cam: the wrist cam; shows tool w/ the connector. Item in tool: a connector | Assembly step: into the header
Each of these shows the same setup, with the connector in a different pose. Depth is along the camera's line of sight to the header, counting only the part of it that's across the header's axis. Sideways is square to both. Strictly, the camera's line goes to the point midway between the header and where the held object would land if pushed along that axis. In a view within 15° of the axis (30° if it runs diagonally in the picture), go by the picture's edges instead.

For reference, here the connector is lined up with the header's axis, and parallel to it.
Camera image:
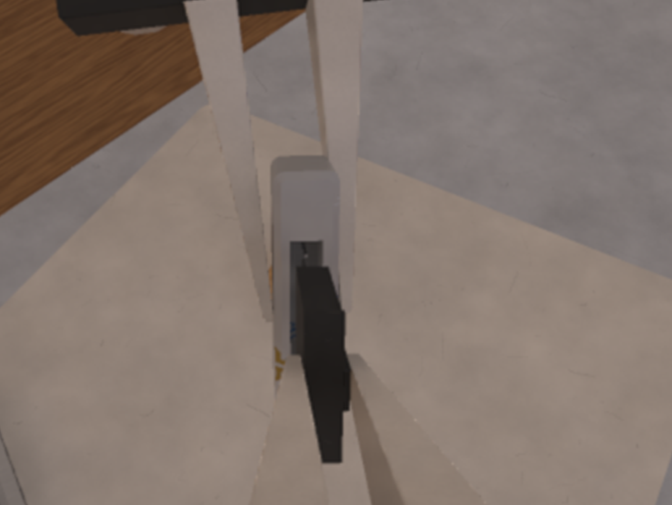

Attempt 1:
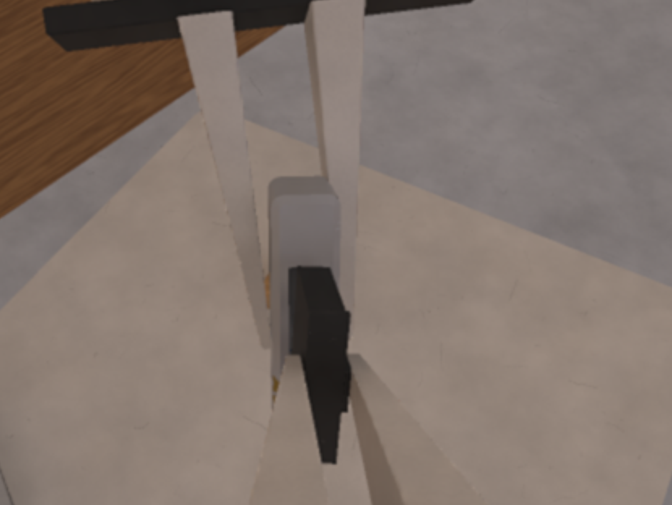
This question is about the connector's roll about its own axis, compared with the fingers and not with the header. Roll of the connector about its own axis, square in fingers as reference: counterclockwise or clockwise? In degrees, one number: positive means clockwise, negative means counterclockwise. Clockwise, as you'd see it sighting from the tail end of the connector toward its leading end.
4
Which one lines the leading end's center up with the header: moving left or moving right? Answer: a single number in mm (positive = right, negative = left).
-0.7
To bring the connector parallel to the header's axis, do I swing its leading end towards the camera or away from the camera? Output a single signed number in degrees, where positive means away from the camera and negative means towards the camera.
0
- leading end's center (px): (308, 329)
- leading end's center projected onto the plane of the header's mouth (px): (306, 316)
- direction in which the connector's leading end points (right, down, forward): [-0.04, -0.39, 0.92]

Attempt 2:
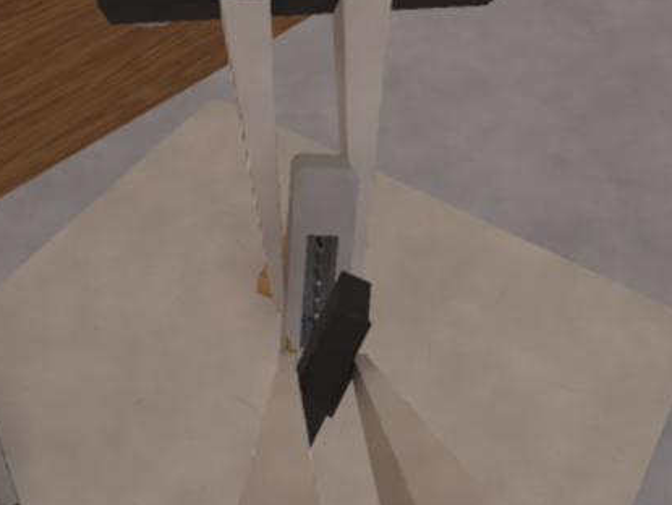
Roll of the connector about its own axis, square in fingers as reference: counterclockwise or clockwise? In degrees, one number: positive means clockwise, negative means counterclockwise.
24
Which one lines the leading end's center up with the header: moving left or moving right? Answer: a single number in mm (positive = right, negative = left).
0.0
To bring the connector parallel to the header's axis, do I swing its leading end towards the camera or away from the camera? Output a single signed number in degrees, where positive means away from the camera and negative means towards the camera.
-5
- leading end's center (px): (328, 334)
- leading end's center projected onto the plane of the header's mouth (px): (318, 293)
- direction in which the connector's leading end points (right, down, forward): [0.14, -0.33, 0.93]

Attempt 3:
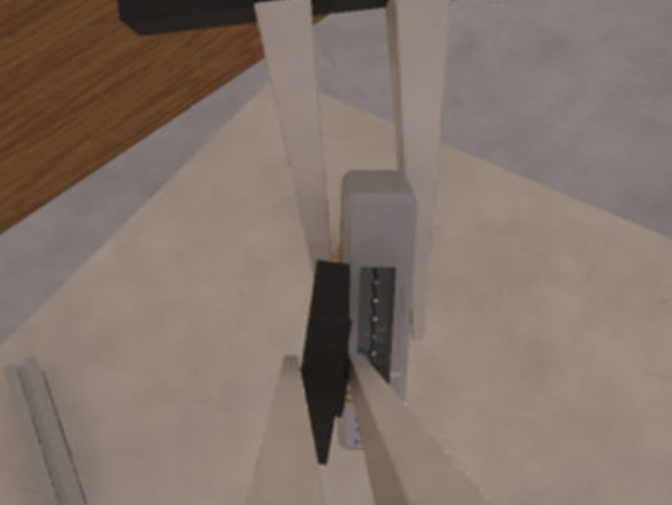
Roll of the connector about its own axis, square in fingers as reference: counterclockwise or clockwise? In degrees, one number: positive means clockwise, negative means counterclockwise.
7
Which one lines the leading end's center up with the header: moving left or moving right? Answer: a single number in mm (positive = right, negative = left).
10.8
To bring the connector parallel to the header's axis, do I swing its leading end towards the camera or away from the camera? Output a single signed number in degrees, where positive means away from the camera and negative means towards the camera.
2
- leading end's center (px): (323, 322)
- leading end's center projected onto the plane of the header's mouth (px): (323, 317)
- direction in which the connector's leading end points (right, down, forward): [0.09, -0.46, 0.89]

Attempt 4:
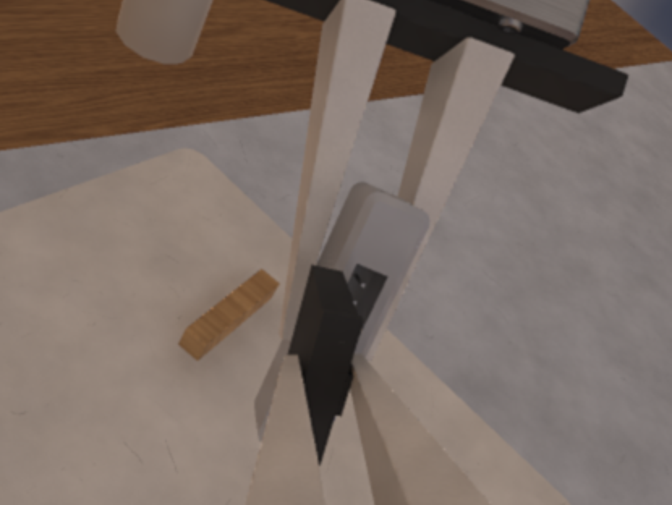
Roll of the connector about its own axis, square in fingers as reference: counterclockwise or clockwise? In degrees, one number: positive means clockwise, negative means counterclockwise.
14
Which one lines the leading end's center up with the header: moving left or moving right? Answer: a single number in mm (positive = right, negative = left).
6.3
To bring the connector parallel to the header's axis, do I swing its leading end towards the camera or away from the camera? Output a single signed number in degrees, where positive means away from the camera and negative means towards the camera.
4
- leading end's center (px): (310, 329)
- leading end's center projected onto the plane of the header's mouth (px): (309, 327)
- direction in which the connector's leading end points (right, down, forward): [-0.02, -0.39, 0.92]

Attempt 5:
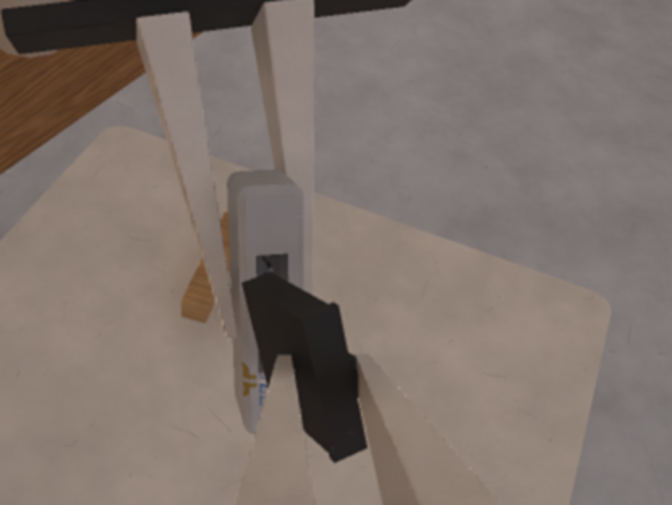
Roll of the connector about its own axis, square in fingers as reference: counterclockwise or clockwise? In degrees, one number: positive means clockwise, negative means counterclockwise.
-13
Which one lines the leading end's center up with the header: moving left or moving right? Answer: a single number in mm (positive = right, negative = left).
2.8
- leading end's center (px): (270, 338)
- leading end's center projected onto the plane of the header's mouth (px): (257, 311)
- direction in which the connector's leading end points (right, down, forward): [-0.40, -0.29, 0.87]

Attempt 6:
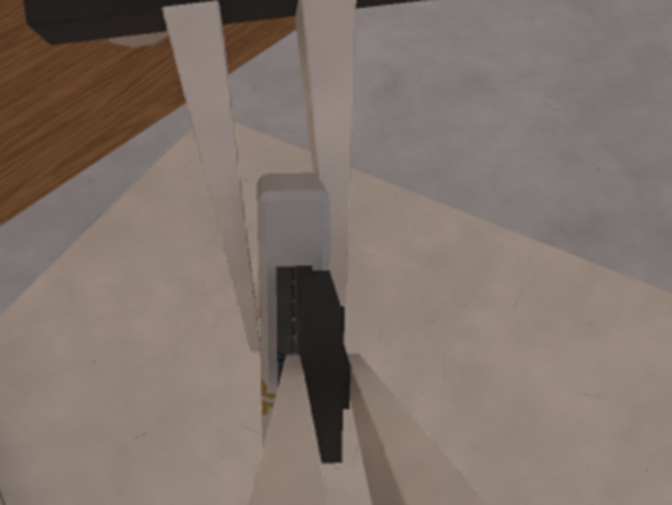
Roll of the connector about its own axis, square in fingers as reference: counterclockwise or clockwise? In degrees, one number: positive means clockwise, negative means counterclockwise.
0
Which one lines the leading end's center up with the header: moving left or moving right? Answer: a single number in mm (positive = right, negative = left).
-3.9
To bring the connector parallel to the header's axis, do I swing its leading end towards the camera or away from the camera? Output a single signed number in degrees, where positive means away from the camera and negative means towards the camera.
-3
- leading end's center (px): (313, 334)
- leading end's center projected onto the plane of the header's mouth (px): (312, 332)
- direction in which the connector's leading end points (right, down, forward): [0.00, -0.33, 0.94]

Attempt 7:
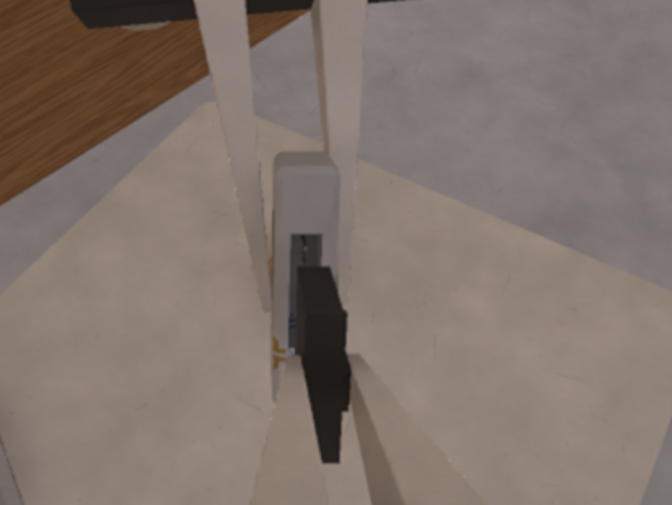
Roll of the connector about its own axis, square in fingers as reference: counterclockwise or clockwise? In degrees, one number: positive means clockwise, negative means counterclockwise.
2
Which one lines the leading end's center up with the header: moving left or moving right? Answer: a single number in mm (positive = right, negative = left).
0.1
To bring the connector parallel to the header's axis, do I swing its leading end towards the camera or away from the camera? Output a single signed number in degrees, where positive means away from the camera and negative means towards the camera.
0
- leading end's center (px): (311, 329)
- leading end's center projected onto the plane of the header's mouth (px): (304, 292)
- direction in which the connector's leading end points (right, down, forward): [-0.02, -0.39, 0.92]
